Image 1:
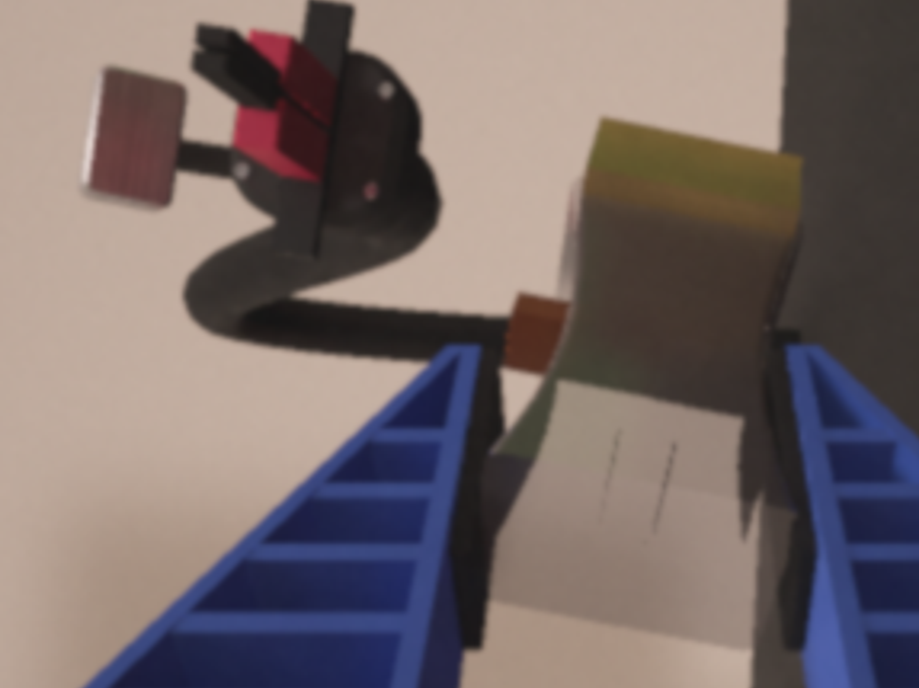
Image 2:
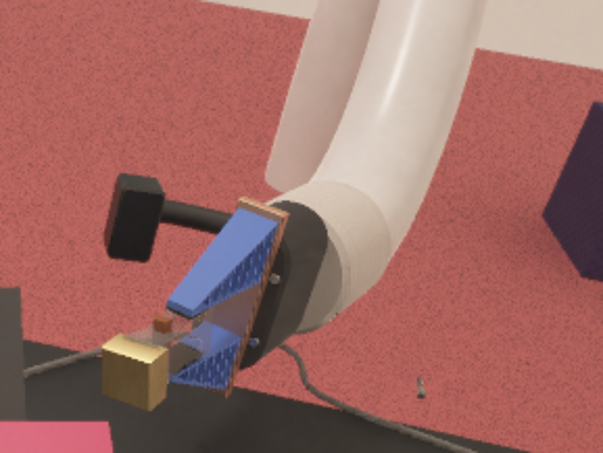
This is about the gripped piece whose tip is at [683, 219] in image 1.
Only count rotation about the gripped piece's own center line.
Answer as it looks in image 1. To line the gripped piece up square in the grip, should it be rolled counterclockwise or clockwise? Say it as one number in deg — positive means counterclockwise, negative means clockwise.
9

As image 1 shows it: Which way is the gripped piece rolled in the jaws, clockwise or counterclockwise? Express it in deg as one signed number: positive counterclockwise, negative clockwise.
-9

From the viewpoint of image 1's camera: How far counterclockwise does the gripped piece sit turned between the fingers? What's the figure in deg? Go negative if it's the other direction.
-9

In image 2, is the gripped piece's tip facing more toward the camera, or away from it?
toward

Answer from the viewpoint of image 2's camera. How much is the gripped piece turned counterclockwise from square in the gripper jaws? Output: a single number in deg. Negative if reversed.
9
